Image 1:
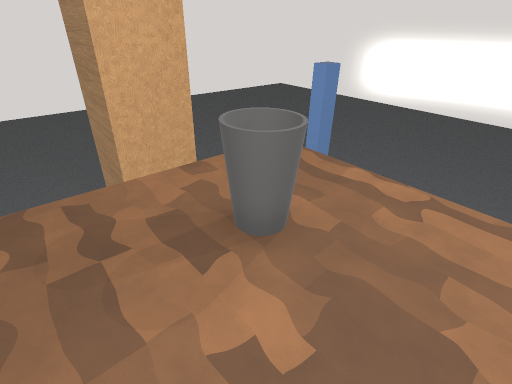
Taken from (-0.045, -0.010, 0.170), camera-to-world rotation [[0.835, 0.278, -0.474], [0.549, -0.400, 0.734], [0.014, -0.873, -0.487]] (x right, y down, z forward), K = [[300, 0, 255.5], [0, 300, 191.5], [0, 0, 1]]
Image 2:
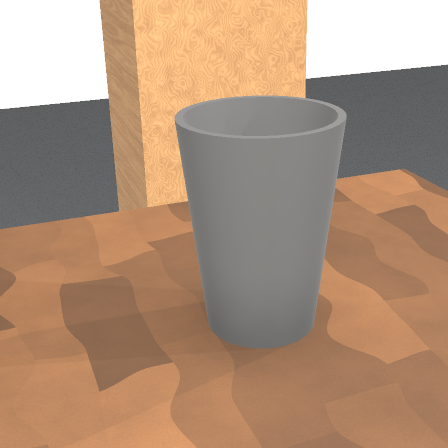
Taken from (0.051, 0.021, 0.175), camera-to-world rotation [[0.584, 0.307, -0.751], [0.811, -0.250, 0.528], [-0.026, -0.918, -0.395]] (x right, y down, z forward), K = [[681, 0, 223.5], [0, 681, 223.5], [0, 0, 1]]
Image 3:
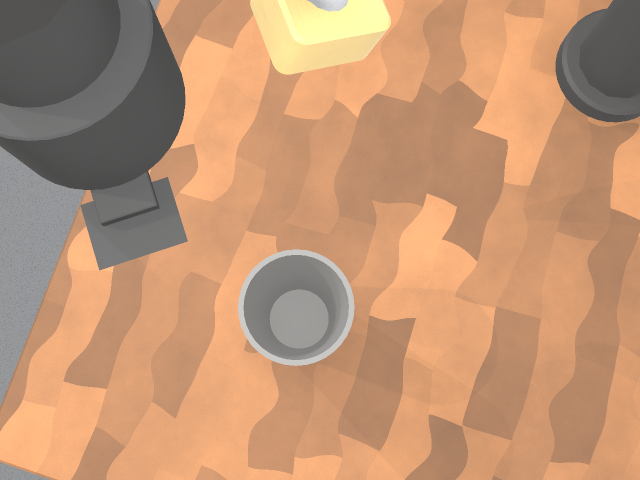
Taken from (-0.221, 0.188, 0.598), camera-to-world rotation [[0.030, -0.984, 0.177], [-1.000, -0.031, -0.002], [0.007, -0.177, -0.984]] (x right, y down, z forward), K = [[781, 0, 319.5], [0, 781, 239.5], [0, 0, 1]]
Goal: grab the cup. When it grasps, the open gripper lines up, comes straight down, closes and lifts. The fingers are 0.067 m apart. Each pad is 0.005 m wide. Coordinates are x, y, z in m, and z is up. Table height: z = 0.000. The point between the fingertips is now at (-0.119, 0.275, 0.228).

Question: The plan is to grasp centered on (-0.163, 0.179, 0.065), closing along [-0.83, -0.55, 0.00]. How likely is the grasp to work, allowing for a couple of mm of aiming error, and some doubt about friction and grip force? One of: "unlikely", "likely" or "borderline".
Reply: borderline
